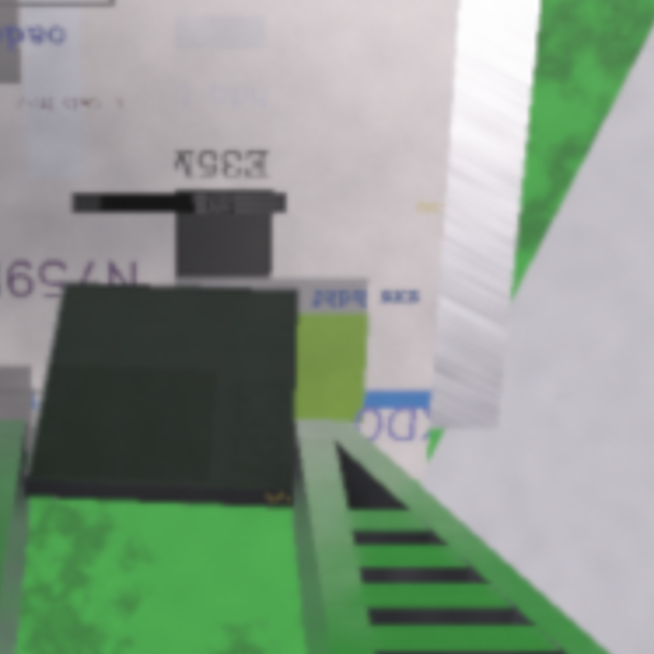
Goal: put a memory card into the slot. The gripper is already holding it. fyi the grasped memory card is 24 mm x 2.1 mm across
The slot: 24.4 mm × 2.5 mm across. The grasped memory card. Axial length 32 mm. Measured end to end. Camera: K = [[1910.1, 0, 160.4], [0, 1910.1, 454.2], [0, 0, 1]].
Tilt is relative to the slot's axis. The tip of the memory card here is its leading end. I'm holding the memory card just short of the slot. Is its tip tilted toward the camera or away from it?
Toward the camera.

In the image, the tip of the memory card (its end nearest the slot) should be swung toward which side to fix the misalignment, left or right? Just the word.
left
